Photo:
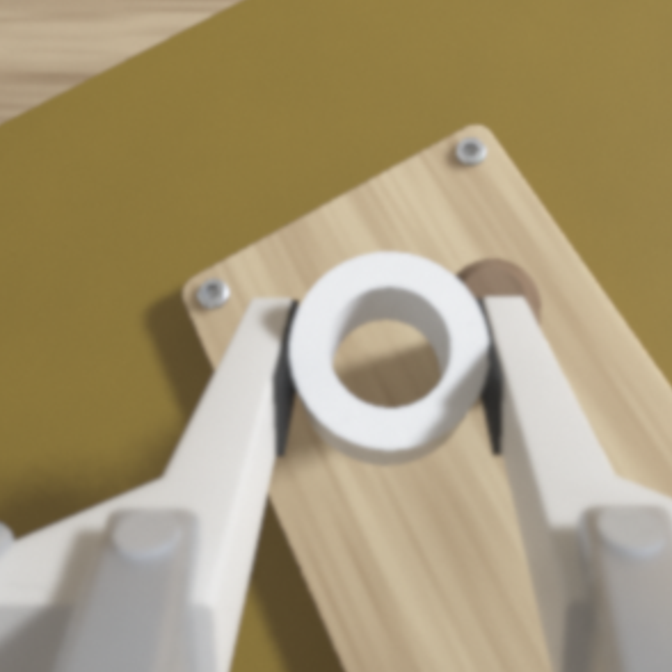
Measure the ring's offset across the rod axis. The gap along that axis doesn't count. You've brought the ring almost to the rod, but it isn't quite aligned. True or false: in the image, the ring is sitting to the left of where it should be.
True

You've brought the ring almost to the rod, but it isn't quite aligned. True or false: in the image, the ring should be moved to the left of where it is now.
False

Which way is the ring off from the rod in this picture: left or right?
left

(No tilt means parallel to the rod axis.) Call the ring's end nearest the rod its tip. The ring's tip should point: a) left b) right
b

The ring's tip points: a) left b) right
a

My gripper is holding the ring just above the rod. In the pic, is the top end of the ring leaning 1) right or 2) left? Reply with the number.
1

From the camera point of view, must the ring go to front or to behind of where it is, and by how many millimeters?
To behind, 6 mm

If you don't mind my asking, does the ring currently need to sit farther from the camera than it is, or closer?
farther
